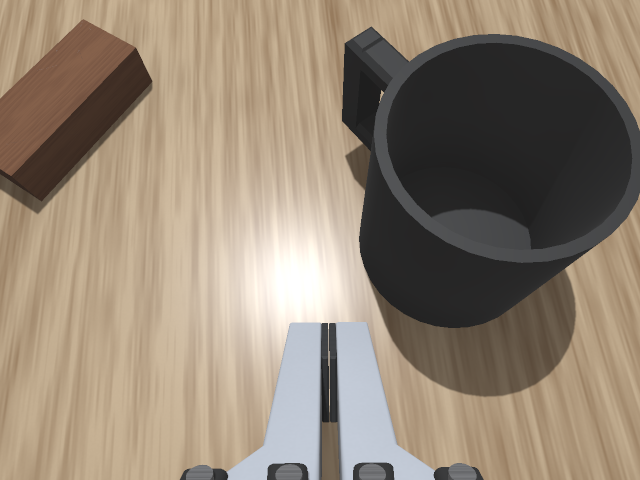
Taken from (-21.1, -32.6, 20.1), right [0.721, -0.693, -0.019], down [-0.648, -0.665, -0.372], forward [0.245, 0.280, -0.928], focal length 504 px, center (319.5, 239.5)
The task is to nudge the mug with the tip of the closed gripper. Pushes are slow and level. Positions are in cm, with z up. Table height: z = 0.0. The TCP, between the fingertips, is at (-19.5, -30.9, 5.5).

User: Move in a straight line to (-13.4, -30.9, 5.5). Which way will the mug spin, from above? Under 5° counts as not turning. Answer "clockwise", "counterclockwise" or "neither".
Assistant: counterclockwise
